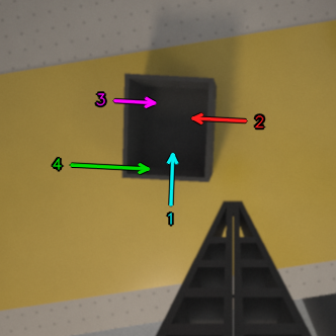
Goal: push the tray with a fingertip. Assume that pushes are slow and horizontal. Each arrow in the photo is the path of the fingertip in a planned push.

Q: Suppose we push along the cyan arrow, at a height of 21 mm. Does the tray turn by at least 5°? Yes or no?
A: No

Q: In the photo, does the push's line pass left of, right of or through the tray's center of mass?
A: Through it

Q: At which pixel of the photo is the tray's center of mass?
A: (174, 128)

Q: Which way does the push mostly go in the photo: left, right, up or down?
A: up

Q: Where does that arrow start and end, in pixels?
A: From (170, 204) to (172, 154)
